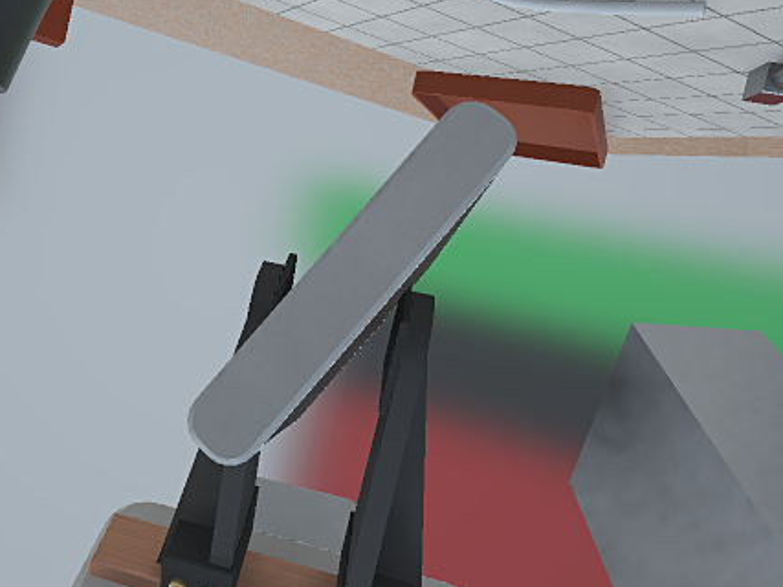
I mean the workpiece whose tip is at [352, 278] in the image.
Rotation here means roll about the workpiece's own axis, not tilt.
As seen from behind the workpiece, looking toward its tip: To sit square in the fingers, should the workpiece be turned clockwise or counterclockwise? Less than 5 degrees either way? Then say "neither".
clockwise
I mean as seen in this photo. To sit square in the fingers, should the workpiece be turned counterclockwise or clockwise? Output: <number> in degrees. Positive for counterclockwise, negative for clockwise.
28.9
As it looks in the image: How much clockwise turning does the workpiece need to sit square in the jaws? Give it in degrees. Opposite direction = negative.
-28.9
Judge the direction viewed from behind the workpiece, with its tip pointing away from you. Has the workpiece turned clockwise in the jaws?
no
